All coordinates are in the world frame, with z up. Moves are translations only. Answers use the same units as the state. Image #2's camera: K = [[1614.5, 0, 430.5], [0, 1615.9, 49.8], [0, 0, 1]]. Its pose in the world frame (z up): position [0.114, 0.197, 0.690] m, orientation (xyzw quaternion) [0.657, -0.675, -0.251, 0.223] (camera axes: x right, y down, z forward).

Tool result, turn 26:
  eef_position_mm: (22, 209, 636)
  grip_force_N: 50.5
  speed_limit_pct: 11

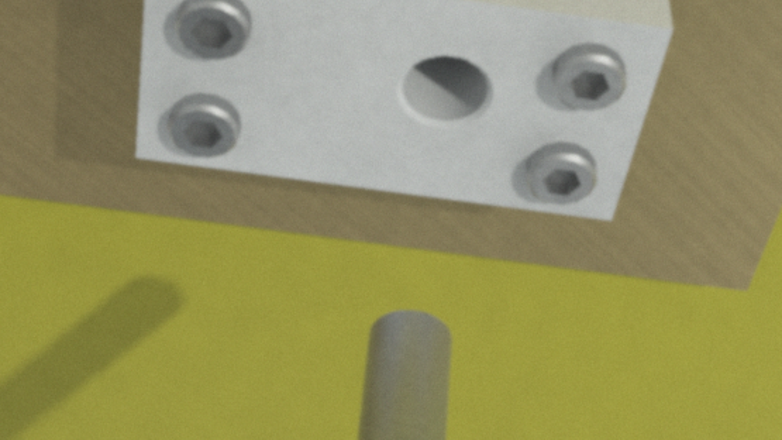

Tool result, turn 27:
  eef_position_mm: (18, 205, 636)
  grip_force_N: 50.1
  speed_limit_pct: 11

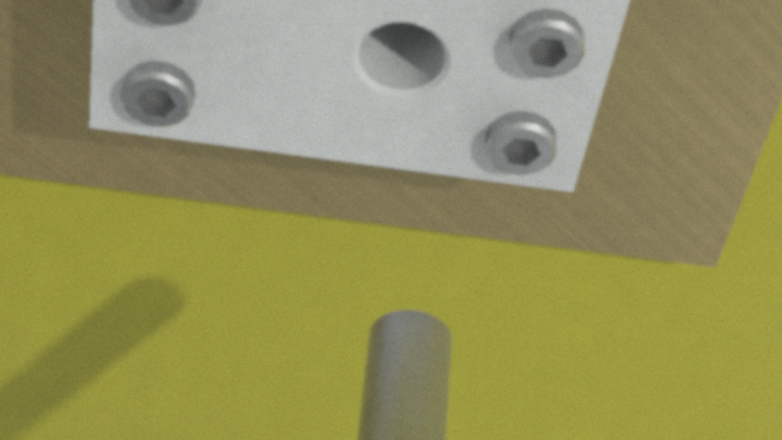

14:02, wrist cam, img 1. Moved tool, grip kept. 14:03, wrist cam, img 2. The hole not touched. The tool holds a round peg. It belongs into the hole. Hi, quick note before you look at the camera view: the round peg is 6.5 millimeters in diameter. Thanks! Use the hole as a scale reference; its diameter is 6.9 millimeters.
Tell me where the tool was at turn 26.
(22, 209, 636)
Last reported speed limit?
11%
